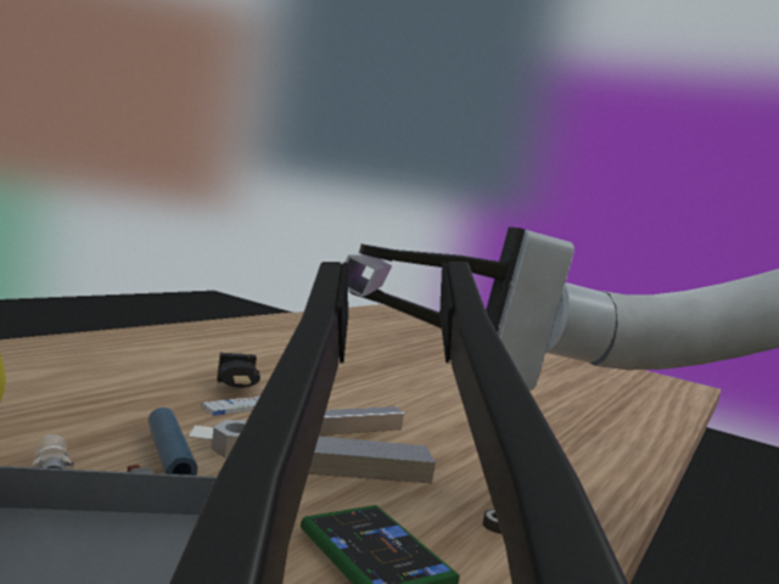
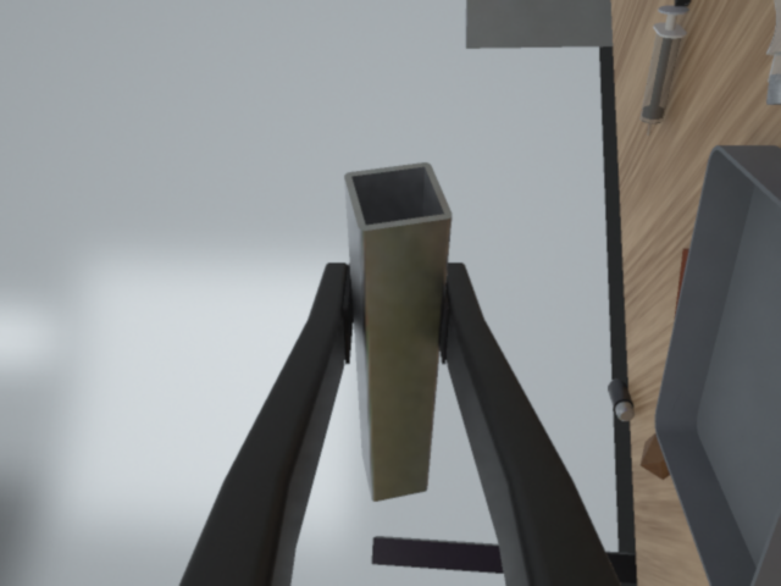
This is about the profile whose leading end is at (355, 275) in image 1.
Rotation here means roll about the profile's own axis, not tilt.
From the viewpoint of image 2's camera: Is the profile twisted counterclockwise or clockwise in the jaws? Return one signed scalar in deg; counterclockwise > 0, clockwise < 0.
+12.3
